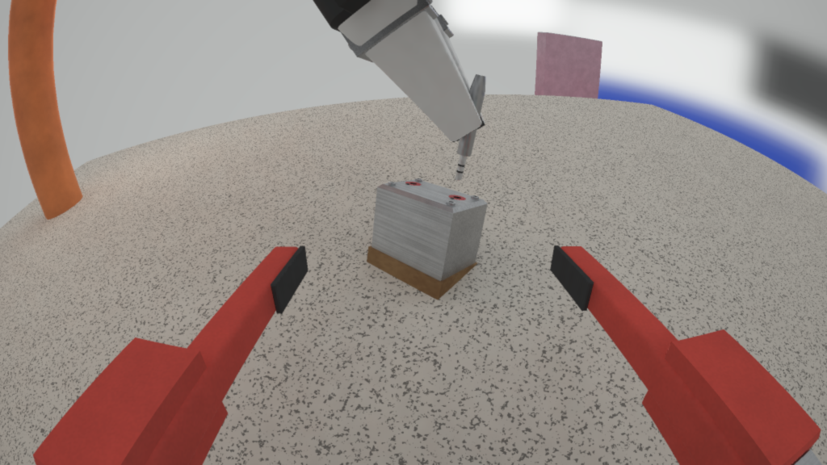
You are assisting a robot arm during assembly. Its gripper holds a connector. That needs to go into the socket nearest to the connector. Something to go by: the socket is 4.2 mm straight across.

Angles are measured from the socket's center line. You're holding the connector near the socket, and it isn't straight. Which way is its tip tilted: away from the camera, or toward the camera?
away

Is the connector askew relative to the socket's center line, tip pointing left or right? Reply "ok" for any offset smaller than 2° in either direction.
left

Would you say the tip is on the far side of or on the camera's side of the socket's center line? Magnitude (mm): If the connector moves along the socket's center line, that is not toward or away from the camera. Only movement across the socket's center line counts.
far side, 0.1 mm
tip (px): (458, 179)
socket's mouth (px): (457, 197)
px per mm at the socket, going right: 1.9
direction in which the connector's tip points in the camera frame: [-0.16, 0.86, 0.49]
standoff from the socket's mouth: 9.5 mm
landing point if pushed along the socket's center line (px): (455, 197)
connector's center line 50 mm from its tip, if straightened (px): (473, 83)
